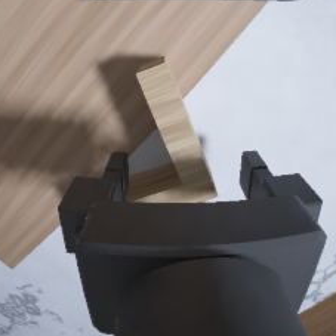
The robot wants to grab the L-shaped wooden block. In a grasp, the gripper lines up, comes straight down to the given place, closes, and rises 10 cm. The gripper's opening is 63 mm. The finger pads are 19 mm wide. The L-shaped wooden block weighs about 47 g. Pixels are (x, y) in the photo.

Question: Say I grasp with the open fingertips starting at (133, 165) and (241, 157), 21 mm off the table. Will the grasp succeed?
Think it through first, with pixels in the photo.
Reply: Way in: clear.
The fingers overlap it by 12 mm from their tips.
Width at the pads: 21 mm
Once gripped, the pads press on it about 15° from head-on.
Weight: about 47 g
Center of mass: (159, 161), 19 mm horizontally from the middle of where it's gripped
The pads can hold that.
Answer: Yes.
